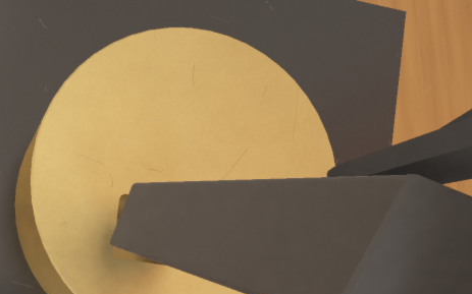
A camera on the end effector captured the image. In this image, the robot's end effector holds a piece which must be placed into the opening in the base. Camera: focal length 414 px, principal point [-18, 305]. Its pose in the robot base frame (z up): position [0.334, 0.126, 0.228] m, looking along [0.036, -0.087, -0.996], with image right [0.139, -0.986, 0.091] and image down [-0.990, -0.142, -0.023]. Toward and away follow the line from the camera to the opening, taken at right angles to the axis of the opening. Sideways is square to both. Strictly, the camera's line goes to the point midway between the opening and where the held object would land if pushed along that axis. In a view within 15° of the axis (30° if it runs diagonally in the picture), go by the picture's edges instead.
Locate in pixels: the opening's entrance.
[156, 231]
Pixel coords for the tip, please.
[158, 226]
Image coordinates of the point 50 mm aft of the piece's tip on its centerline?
[286, 250]
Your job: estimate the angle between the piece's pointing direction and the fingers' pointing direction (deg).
20°
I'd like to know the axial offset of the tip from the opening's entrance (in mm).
9.6 mm
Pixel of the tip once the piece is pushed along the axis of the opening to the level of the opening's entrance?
[143, 233]
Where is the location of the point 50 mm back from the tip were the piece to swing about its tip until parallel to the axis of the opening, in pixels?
[299, 168]
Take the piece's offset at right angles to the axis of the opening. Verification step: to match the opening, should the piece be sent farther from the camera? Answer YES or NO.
YES
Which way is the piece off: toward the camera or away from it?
Toward the camera, 4.4 mm.
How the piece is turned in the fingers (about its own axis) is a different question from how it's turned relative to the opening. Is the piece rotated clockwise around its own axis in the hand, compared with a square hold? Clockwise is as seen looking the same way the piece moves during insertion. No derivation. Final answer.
Yes
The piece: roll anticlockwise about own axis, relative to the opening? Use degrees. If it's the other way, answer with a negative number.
-8
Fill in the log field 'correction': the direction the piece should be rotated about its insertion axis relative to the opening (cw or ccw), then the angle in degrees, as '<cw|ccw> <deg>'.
ccw 8
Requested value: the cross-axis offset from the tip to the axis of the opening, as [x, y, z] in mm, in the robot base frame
[1.2, -4.4, 0.0]
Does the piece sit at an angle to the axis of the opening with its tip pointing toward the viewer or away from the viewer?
Away
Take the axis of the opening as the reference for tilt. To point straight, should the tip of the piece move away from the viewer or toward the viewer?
toward
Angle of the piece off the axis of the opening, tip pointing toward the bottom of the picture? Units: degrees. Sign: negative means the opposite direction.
-15
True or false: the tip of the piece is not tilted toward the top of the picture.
False
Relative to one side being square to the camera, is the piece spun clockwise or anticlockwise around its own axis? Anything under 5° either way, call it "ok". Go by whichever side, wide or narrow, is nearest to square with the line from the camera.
Clockwise
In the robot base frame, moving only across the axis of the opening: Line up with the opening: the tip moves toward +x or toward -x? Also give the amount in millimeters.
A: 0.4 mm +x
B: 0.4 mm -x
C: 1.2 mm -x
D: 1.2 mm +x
D
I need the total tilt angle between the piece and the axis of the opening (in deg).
17°
